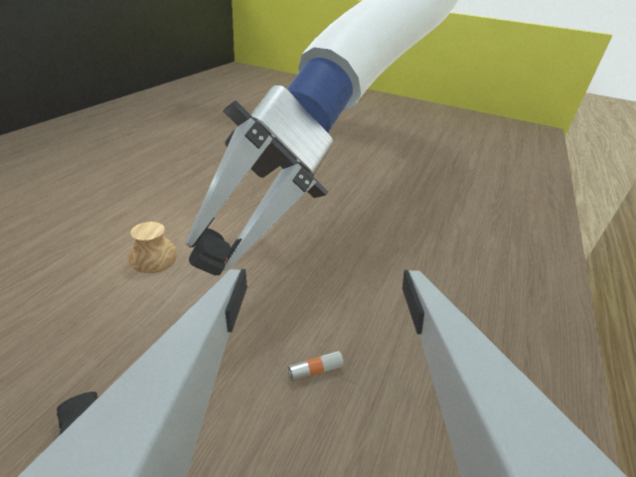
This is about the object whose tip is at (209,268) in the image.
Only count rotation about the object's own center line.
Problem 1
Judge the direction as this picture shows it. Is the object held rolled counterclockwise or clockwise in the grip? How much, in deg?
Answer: counterclockwise, 13.0 degrees
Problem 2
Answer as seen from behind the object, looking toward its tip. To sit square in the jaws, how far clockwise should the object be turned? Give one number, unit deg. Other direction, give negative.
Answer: -13.0
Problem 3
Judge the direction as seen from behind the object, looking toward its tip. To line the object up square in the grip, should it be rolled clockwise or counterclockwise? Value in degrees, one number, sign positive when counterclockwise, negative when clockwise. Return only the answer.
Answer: 13.0
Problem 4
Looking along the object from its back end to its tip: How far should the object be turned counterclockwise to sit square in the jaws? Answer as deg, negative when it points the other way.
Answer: 13.0
